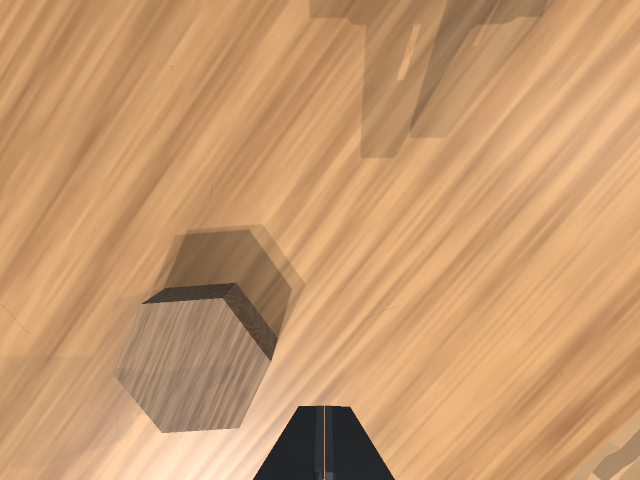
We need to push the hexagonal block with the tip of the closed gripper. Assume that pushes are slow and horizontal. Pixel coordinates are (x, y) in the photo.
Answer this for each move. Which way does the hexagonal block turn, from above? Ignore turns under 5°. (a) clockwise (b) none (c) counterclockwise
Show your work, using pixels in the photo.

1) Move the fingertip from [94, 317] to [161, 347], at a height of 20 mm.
Center of mass: [200, 354]
Looking along the push, its line passes 1 mm left of the center of mass.
That leaves almost no lever to turn it.
Answer: b
